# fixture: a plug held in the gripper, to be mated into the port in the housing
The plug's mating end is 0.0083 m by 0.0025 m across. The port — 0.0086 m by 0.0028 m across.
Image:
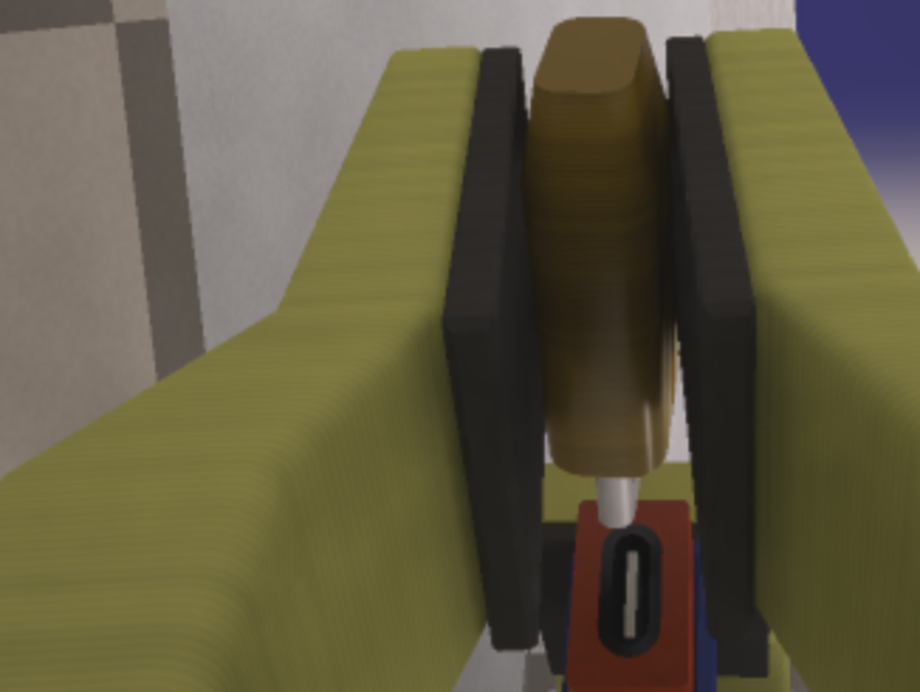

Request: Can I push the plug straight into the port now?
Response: No. Tilt the plug's rear end 3 degrees left and 14 degrees to the near side, pivoting on its leading end. Roll it 4 degrees counterclockwise, as seen from its rear end. Shift the plug 2.8 mm to the near side. Then push it straight in.
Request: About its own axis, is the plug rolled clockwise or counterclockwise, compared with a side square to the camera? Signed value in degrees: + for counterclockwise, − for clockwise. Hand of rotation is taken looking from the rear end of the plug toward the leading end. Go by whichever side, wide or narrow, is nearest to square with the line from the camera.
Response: -10
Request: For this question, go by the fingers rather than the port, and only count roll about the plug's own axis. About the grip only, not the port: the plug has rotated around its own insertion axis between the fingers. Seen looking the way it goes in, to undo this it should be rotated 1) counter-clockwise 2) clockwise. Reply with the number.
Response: 1
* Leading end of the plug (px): (621, 485)
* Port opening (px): (630, 588)
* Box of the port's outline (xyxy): [609, 535, 650, 644]
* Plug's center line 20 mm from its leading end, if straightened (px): (596, 310)
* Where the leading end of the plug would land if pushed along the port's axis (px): (631, 551)
